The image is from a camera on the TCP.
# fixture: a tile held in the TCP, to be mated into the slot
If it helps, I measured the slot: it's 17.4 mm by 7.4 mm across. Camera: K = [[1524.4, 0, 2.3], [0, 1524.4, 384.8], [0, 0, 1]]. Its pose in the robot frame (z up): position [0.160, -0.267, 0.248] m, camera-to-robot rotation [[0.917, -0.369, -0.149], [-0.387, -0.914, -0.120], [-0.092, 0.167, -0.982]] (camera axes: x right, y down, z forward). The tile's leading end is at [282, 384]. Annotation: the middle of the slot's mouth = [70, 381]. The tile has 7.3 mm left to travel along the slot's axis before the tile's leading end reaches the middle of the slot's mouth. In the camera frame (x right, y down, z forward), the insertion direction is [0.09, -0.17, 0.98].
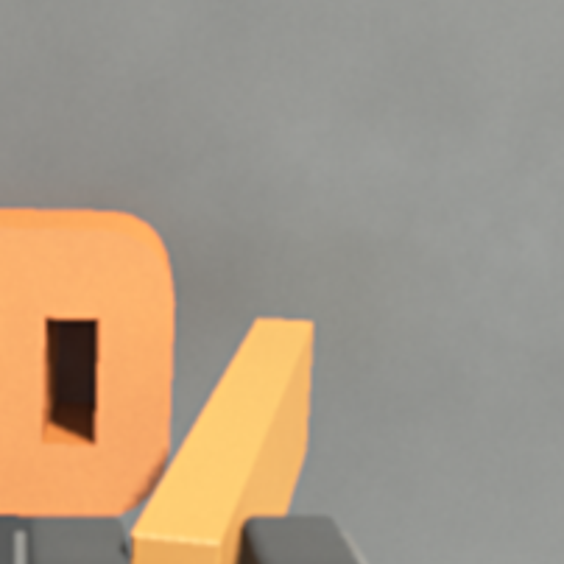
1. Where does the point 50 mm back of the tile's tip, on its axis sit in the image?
[228, 509]

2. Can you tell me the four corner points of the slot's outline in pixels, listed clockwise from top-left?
[44, 317], [99, 318], [96, 445], [41, 443]

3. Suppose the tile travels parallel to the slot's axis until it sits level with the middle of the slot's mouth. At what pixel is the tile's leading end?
[277, 375]

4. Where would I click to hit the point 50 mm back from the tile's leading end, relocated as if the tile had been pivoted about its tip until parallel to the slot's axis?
[327, 470]

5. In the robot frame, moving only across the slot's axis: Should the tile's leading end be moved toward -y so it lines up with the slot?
no

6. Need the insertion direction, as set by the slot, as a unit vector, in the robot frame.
[0.00, 0.00, -1.00]

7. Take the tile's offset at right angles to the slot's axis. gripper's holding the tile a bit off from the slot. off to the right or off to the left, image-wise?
to the right

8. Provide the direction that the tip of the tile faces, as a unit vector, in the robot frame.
[0.21, 0.01, -0.98]

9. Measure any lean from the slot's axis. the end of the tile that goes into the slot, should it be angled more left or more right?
left

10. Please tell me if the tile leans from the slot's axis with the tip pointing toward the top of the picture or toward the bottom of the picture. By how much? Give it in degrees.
up, 5 degrees

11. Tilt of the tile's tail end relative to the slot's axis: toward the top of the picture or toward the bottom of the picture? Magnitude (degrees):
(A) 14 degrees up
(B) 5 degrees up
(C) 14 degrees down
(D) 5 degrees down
D

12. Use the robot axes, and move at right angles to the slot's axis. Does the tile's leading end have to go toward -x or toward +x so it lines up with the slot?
-x

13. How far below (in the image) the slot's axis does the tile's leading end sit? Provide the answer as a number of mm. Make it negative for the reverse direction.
-1.3

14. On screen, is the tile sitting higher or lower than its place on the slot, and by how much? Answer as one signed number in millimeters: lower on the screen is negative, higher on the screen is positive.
+1.3 mm
